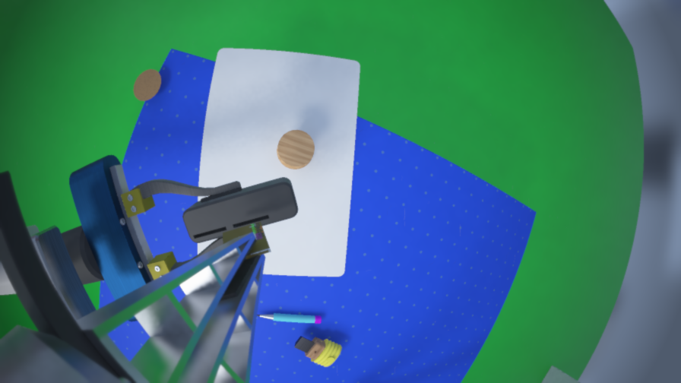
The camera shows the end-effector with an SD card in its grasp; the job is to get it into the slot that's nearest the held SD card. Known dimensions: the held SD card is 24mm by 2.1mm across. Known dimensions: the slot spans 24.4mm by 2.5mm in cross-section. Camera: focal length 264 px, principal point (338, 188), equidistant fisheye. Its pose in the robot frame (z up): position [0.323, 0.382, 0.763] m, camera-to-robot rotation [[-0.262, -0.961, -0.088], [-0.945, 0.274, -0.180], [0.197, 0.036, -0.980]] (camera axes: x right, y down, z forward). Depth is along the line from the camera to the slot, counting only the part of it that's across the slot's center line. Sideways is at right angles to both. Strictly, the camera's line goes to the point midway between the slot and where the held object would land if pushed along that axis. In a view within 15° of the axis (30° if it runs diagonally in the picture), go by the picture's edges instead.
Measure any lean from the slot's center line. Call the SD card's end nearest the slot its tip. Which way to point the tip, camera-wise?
Away from the camera.
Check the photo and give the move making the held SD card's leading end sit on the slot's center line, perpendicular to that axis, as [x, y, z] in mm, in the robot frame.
[-0.4, -4.1, 0.0]
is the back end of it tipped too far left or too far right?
right
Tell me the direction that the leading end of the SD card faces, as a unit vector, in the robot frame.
[0.32, 0.14, -0.94]
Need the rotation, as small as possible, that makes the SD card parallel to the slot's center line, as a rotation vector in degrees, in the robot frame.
[-9, 12, -1]
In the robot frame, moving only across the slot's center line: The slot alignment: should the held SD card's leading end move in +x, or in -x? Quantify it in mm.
0 mm
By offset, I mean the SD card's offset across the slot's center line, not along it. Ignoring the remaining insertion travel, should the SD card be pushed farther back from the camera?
No.
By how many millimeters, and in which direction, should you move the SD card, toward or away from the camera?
2 mm toward the camera
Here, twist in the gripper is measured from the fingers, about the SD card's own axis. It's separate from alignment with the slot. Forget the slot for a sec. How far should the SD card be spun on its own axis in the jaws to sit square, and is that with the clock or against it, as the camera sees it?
10 degrees against the clock
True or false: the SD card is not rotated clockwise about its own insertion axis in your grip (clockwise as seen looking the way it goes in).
False
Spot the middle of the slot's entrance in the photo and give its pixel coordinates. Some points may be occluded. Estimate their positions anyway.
(250, 221)
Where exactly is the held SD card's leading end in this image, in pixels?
(242, 228)
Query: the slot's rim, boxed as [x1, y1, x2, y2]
[232, 214, 269, 228]
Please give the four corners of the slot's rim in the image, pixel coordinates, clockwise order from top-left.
(232, 224), (268, 214), (269, 218), (233, 228)
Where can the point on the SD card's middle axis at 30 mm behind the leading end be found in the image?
(247, 255)
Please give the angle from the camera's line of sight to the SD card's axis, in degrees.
27 degrees
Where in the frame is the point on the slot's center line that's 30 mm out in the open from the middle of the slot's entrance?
(244, 237)
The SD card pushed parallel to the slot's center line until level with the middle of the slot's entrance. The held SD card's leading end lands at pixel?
(244, 222)
